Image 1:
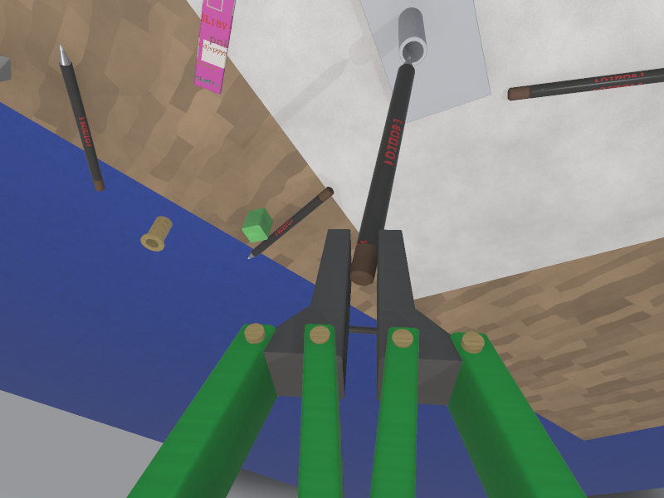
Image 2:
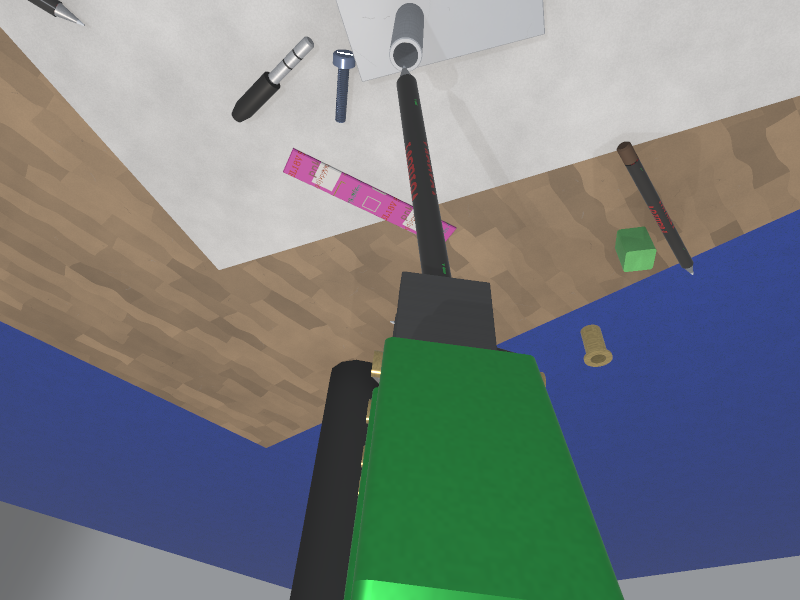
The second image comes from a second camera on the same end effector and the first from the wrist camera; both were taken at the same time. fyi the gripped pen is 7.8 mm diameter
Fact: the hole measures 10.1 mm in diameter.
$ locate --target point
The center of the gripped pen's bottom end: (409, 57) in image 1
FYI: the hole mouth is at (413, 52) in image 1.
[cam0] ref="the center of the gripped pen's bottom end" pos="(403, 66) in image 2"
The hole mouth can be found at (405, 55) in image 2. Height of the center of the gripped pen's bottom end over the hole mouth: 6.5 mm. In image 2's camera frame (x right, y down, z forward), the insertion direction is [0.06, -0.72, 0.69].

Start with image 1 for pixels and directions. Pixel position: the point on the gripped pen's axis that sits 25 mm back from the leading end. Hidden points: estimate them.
(402, 88)

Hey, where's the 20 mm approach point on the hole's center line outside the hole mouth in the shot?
(414, 69)

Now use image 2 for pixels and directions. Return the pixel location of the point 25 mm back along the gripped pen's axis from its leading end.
(409, 103)

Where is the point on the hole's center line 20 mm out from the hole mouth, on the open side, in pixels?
(403, 76)

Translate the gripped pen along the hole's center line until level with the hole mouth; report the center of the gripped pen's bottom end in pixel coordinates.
(404, 60)

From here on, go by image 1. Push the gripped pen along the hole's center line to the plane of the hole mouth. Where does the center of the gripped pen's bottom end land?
(409, 51)

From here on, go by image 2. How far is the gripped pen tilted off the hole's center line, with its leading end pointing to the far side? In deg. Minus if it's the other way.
-8

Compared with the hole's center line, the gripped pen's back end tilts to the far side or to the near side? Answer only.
far side

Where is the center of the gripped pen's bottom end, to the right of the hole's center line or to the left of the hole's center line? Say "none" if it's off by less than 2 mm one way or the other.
none

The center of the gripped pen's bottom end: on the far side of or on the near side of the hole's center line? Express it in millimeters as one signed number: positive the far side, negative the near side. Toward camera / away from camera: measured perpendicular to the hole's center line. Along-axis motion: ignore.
2

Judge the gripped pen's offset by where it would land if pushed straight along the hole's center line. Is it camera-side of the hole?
No.

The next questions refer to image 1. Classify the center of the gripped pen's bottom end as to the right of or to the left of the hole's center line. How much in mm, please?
2 mm left

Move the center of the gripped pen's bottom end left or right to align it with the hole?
right

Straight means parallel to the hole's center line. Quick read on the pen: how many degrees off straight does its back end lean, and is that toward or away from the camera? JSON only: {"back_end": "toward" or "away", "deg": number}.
{"back_end": "away", "deg": 7}

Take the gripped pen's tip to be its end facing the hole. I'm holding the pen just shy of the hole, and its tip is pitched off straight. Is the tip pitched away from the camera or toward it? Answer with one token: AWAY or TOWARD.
TOWARD
